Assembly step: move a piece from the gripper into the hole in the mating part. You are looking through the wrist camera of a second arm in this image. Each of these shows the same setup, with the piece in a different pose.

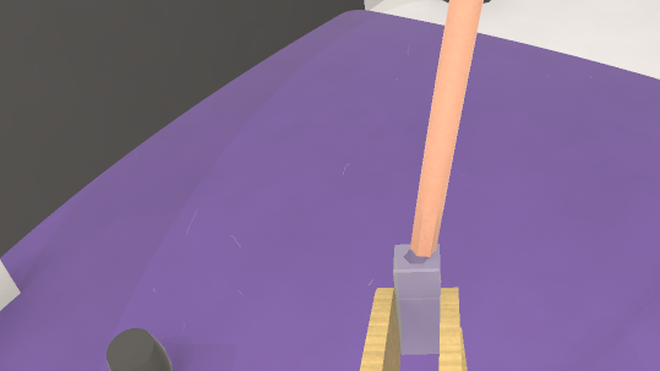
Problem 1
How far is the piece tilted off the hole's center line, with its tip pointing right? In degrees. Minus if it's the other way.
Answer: -9
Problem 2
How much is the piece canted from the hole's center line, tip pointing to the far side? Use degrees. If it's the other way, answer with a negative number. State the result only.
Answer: 2
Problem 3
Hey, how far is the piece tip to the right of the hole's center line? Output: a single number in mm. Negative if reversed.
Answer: 1.2
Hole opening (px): [416, 256]
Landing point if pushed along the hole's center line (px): [423, 256]
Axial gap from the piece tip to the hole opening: 1.5 mm

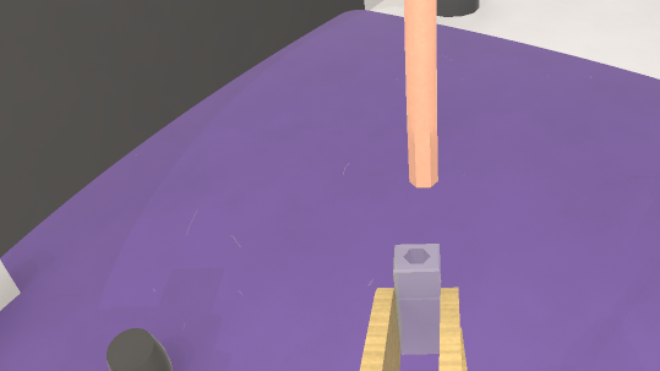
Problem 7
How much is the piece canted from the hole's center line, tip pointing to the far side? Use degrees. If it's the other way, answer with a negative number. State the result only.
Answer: -5
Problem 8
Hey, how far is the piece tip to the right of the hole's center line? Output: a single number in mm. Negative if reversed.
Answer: 1.8
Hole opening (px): [416, 256]
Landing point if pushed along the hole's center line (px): [426, 260]
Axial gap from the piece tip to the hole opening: 17.0 mm

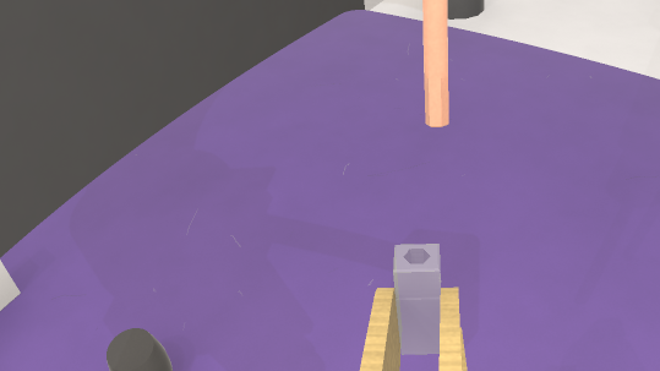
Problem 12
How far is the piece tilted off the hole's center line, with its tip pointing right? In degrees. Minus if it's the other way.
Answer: 1
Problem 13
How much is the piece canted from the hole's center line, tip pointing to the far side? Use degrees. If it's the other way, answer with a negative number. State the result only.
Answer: -13
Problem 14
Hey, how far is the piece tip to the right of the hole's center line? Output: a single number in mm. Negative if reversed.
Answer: 4.7
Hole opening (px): [416, 256]
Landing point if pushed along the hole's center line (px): [438, 186]
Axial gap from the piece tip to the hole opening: 15.2 mm

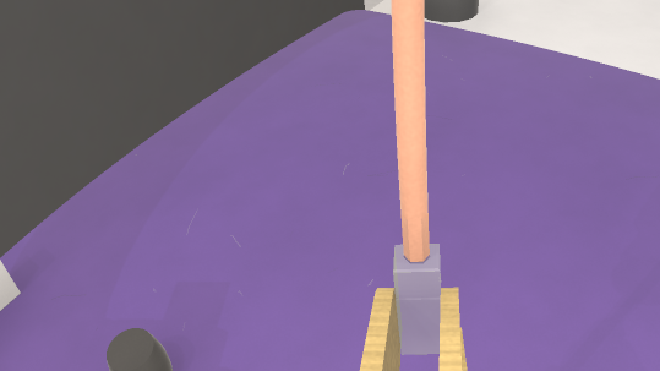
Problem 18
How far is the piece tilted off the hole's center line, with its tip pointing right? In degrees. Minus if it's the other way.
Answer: 0
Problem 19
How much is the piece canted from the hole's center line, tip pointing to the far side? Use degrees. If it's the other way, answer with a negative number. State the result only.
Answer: 0
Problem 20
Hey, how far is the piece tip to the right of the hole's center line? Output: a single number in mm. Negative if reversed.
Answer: 0.0
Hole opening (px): [416, 256]
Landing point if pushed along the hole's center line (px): [416, 256]
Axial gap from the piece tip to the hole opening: 0.2 mm

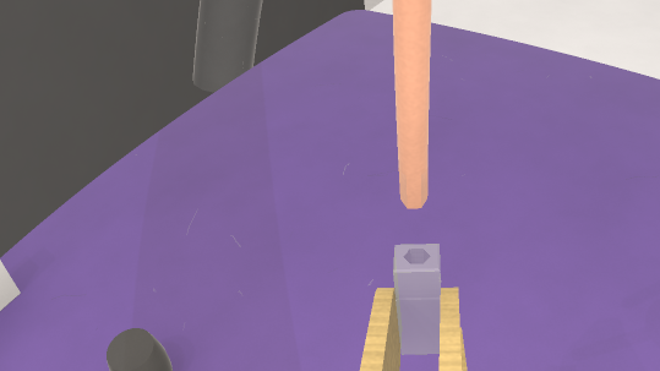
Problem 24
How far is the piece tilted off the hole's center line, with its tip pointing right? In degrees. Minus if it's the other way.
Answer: -1
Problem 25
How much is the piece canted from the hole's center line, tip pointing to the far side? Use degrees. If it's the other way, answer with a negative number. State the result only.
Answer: 21
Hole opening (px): [416, 256]
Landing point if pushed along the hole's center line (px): [416, 250]
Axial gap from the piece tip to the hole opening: 11.6 mm

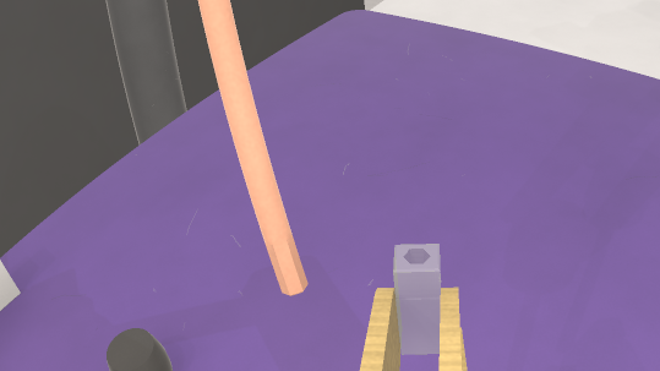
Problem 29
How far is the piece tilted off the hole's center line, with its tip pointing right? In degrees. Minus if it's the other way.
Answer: 8
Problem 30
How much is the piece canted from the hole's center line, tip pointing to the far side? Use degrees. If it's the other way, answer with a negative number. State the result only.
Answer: -16
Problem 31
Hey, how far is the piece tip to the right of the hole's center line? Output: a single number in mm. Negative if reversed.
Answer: -22.6
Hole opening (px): [416, 256]
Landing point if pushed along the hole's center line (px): [297, 299]
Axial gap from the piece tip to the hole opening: 2.2 mm

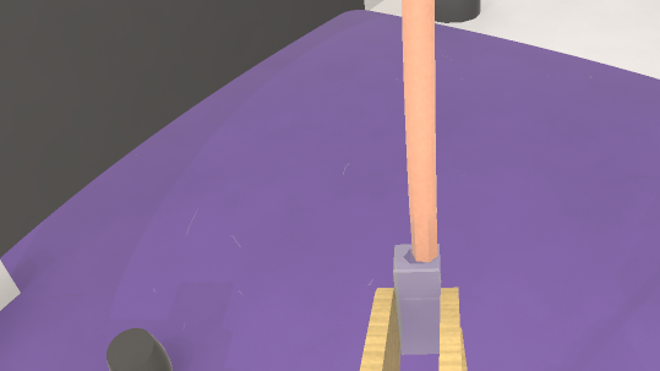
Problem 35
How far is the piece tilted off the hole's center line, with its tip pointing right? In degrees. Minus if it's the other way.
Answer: 0
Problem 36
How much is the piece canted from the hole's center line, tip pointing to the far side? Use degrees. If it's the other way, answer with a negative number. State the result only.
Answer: 0
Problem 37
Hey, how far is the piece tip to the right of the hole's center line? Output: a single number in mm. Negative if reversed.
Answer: 1.5
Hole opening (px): [416, 256]
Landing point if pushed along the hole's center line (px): [425, 256]
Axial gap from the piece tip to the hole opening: 0.2 mm

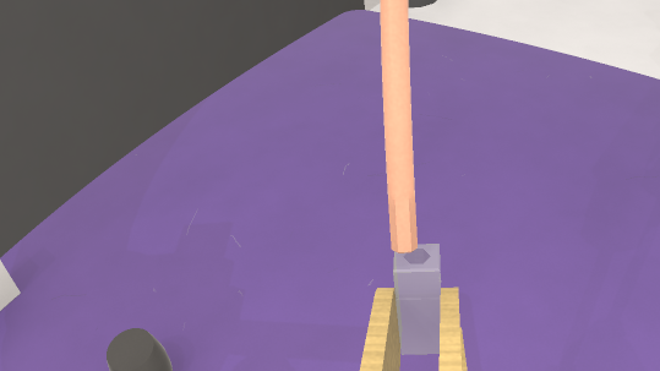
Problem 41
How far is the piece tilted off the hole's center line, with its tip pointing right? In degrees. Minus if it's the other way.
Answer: 0
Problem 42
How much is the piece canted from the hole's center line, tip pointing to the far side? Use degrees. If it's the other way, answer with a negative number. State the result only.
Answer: -21
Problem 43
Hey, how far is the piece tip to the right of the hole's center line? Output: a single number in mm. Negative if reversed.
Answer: -2.2
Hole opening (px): [416, 256]
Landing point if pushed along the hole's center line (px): [405, 260]
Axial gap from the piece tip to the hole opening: 2.5 mm
